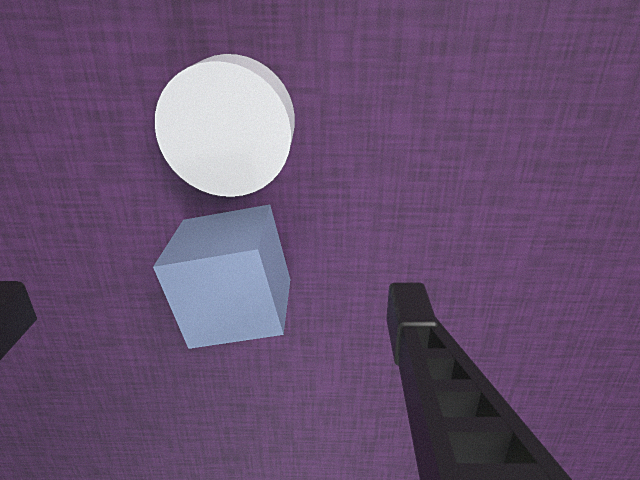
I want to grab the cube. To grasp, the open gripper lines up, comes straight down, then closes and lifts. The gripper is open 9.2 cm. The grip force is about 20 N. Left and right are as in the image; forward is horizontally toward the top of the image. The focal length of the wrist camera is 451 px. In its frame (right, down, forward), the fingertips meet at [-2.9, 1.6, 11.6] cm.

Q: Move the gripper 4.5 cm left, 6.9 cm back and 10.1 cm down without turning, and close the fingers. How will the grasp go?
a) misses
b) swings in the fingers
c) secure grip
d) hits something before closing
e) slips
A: d
